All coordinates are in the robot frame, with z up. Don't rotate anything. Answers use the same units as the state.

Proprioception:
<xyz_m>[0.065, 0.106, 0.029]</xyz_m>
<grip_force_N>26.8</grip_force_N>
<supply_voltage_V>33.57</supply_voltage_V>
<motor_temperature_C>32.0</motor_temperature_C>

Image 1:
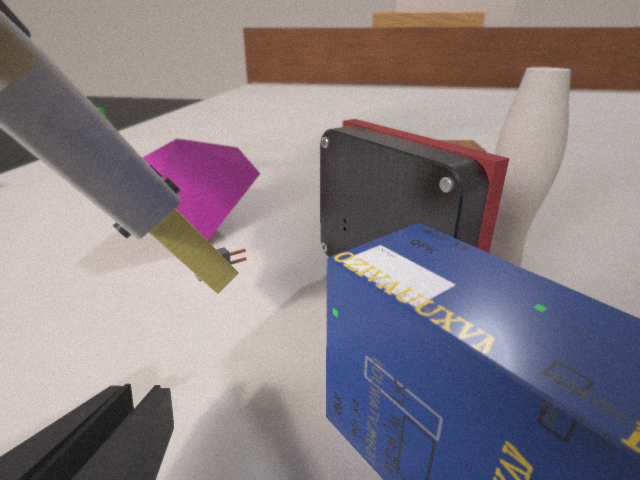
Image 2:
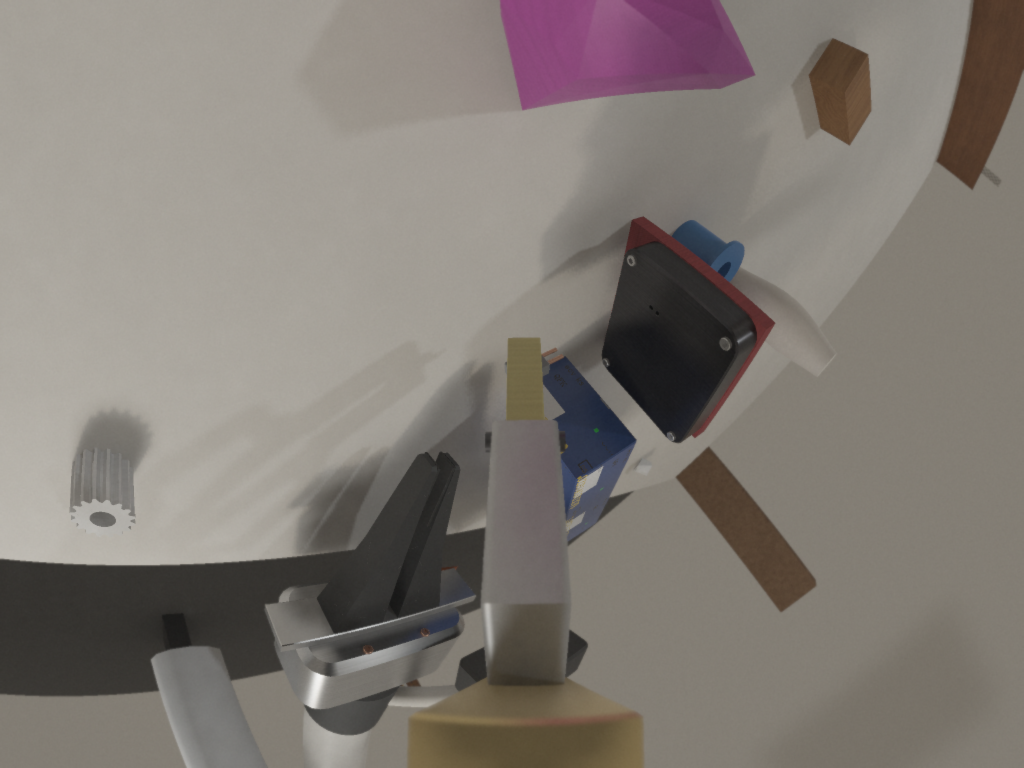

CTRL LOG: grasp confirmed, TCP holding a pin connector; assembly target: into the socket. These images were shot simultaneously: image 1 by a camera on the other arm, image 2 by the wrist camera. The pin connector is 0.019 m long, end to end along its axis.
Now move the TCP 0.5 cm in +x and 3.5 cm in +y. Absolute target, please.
[0.070, 0.141, 0.029]
